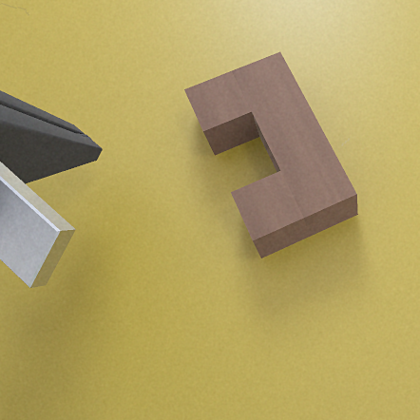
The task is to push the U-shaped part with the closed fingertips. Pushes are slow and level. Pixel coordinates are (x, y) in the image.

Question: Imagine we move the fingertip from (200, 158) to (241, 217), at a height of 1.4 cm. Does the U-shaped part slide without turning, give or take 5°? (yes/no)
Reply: no
